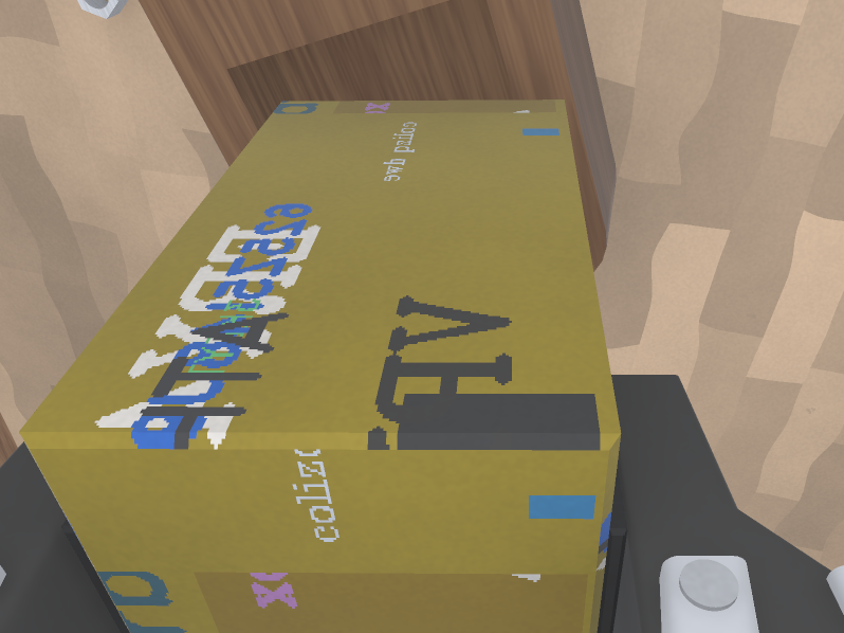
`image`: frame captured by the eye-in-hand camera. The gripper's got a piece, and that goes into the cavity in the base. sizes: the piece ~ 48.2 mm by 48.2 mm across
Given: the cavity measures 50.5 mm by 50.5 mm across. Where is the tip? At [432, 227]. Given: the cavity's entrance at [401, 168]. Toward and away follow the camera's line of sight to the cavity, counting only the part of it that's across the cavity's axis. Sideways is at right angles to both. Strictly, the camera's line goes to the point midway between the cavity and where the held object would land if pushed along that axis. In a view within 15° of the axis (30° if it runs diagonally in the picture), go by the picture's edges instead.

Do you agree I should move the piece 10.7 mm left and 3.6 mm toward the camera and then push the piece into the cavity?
No. Tilt the piece's tail end 6.9° left and 7.0° away from the camera, pivoting on its tip. Twist it 16.6° counterclockwise, as seen from its tail end. Then make that move, and slide it straight in.
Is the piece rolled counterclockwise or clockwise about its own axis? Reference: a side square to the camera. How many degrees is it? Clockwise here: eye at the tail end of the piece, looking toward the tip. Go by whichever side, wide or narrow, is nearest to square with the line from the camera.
Counterclockwise, 13.9°
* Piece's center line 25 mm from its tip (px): [419, 296]
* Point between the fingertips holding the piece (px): [388, 441]
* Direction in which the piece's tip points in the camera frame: [0.01, -0.61, 0.79]
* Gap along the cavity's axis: 6.1 mm
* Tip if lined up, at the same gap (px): [392, 182]
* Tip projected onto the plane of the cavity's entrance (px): [440, 212]
